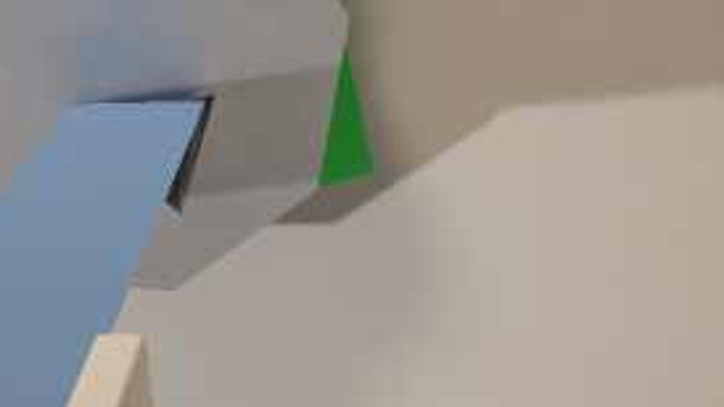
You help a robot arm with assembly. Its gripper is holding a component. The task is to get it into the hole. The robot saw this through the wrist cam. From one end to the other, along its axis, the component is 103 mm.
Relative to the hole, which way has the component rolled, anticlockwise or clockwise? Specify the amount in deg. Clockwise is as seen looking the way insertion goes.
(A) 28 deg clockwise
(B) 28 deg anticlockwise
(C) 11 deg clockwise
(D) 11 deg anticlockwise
C
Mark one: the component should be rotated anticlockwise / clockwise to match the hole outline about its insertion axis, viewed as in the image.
anticlockwise
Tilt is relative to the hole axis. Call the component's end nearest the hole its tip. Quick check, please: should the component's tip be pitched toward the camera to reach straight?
Yes
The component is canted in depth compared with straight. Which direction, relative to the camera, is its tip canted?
Away from the camera
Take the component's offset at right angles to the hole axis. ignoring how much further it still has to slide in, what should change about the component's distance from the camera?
make it farther
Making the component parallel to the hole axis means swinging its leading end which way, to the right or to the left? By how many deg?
Left, 10 deg
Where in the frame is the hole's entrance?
[158, 147]
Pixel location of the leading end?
[142, 139]
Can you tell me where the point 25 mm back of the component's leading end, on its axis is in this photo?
[115, 190]
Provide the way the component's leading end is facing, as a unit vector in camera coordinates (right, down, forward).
[-0.04, -0.39, 0.92]
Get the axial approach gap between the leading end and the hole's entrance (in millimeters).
2.8 mm
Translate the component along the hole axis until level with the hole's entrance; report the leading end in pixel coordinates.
[142, 132]
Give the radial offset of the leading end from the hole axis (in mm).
4.2 mm
